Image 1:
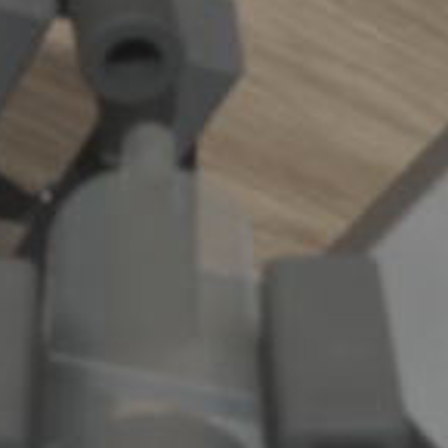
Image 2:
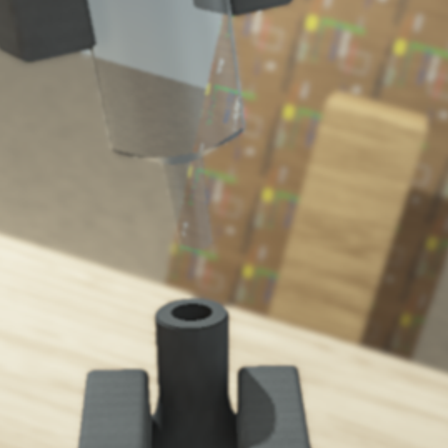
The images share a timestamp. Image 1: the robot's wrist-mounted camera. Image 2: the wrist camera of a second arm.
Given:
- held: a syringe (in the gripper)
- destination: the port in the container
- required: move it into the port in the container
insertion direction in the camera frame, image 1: [-0.17, -0.62, 0.77]
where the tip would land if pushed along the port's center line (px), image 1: (134, 77)
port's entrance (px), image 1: (133, 62)
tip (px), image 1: (149, 142)
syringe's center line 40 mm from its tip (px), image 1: (152, 444)
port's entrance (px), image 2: (191, 312)
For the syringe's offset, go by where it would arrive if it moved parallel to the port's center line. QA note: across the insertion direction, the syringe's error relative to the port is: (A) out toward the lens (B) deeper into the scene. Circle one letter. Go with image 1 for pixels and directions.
B
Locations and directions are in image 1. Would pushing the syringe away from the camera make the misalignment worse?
Yes
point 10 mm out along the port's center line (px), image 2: (190, 247)
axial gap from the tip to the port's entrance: 11.0 mm
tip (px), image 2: (196, 245)
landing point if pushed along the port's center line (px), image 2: (197, 316)
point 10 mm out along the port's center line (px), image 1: (147, 121)
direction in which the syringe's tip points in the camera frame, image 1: [-0.03, -0.60, 0.80]
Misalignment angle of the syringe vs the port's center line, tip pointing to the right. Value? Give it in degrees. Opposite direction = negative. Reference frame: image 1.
7
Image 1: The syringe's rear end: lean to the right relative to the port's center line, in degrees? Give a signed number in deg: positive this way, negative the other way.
-7
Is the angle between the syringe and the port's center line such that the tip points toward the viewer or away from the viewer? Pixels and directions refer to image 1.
away
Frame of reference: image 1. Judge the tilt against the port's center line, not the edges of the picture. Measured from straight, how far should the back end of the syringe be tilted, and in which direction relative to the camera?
3°, away from the camera
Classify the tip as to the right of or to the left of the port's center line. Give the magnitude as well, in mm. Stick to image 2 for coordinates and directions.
right, 0.8 mm
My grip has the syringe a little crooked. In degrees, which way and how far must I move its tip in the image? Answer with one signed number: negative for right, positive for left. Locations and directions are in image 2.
8°
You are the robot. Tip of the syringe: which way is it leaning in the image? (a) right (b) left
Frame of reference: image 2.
a
